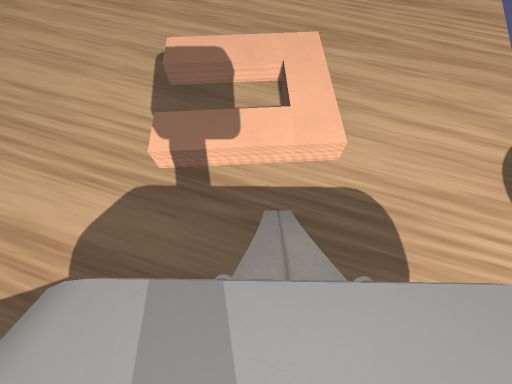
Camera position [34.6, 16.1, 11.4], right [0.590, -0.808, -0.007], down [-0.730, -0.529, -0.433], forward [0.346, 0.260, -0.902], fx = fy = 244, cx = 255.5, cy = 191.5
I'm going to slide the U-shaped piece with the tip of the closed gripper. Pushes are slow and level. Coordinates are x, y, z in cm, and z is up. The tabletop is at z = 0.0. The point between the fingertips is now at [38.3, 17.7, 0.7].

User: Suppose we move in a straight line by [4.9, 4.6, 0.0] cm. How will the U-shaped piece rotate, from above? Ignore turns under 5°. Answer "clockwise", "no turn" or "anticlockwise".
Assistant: no turn

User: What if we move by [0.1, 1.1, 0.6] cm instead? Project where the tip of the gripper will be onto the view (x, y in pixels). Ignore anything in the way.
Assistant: [259, 195]

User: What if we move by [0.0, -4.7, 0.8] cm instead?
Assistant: [381, 275]
